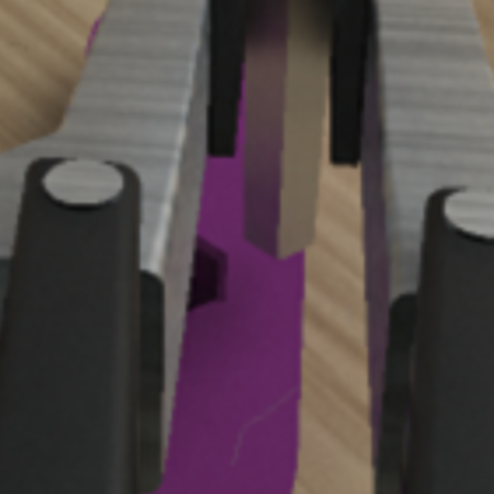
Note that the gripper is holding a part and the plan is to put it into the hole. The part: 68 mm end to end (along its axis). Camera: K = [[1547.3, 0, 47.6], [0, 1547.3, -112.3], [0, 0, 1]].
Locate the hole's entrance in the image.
(183, 273)
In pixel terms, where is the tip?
(279, 225)
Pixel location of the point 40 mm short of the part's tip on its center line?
(288, 26)
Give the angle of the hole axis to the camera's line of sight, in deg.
24°
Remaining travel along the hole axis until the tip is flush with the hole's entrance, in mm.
8 mm
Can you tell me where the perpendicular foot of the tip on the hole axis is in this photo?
(184, 242)
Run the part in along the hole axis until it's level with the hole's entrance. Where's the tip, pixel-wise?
(274, 256)
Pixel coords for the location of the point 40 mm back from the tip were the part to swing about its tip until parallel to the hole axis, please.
(307, 29)
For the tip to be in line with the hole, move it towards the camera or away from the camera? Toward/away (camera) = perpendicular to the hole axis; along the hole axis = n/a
Towards
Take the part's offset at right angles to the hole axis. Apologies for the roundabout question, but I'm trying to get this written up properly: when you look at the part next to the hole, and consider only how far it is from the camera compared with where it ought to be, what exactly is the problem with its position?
It's too far from the camera
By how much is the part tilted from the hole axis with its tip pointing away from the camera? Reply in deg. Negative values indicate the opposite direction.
0
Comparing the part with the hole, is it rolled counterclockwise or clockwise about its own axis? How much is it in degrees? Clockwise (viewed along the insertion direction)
0°
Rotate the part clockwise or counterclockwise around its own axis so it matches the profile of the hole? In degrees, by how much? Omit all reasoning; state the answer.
0°
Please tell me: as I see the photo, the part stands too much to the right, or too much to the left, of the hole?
Too much to the right
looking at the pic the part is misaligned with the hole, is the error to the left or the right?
to the right
